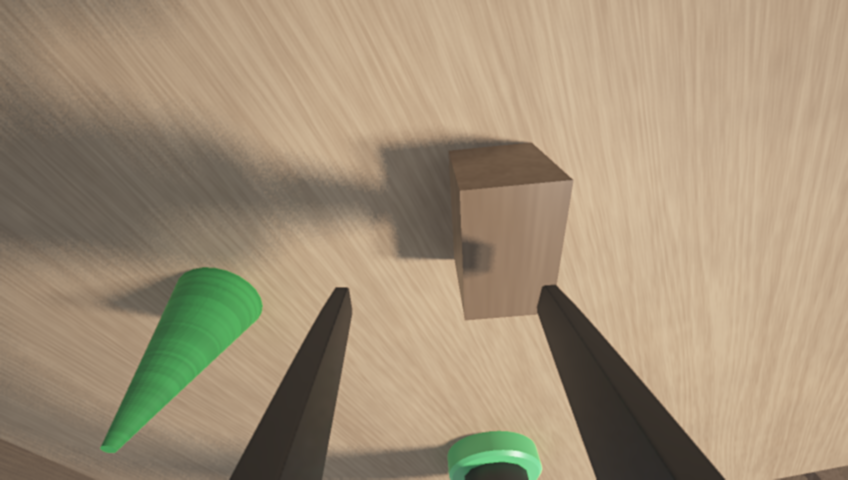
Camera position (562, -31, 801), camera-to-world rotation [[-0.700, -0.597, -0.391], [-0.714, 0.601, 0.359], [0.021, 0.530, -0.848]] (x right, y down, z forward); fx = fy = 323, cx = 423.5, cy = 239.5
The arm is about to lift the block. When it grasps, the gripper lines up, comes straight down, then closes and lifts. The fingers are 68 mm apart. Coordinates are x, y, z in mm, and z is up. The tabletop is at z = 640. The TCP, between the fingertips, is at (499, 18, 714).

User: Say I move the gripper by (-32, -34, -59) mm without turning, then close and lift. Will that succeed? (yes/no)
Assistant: no

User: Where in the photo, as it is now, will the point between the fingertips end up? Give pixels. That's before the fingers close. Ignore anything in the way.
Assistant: (526, 216)
